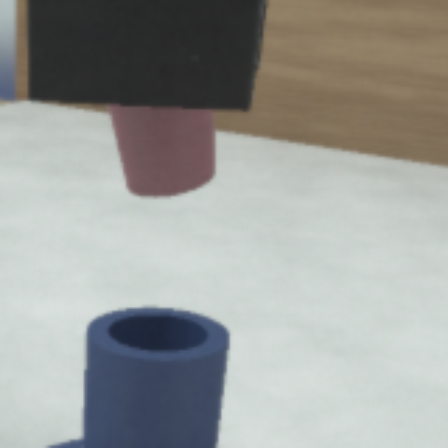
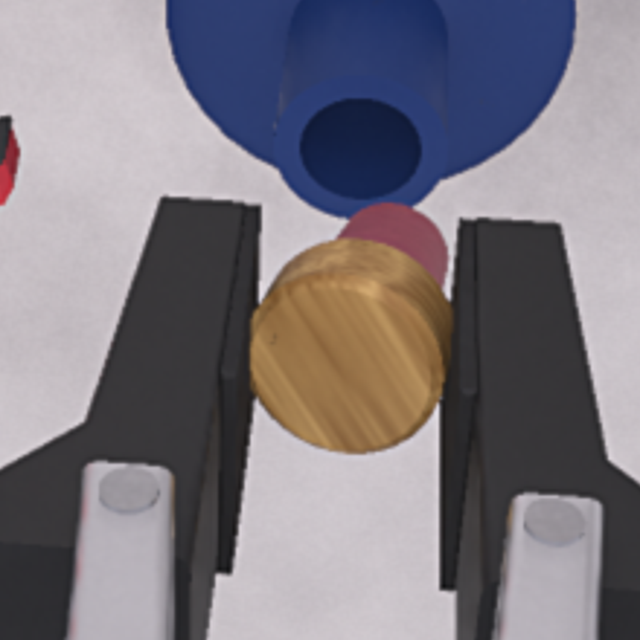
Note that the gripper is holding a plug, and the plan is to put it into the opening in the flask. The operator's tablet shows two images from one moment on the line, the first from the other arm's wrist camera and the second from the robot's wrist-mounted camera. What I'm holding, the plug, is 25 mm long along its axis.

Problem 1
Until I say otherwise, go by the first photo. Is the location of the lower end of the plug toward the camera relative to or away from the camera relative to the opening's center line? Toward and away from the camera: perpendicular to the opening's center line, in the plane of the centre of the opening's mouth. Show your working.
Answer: The first photo: leading end at (170, 178), opening at (157, 332)
The second photo: leading end at (393, 254), opening at (360, 149)
Let g be the gap along the axis, d the offset away from the first photo's camera, and s the offset to the right in the first photo
s ≈ 0.1 mm
In the first photo it looks 19.9 mm out along the axis: 0.93 g + 0.36 d = 19.9
In the second photo it looks 4.1 mm across the axis (right is positive): 1.0 d + 0.09 s = 4.1
Solving: g = 19.8 mm, d = 4.1 mm
Final answer: Away
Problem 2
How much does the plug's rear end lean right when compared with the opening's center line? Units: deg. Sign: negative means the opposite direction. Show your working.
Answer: Leading end at (170, 178)
10 mm back along its center line: (161, 101)
If it were straight, that would be at (177, 96)
The difference has a component of 15.6 px left
At about 8.03 px/mm, that's 15.6 / 8.03 = 1.9 mm
Its rear end leans asin(1.9 / 10) = 11° that way, so its leading end points right
Final answer: -11
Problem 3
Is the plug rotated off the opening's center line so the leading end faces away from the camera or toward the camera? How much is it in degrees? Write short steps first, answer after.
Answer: If it were straight, the plug would be seen about 77° from end-on
It's seen about 68° from end-on
Its rear end leans 77 - 68 = 9° toward the camera, so its leading end points away from the camera
Final answer: Away, 9°
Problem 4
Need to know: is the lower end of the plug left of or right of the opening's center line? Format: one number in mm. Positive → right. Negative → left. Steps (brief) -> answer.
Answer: Leading end at (170, 178), opening at (157, 332)
Gap along the axis ≈ 19.7 mm
Pushed straight in, it lands at (159, 321)
Its miss has a component of 0.8 px right
Scale that way ≈ 7.19 px/mm
Offset = 0.8 / 7.19 = 0.1 mm
Final answer: 0.1
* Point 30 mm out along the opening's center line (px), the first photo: (175, 99)
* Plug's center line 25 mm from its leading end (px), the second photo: (340, 369)
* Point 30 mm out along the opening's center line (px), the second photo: (349, 315)
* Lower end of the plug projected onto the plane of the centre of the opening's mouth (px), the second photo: (397, 150)
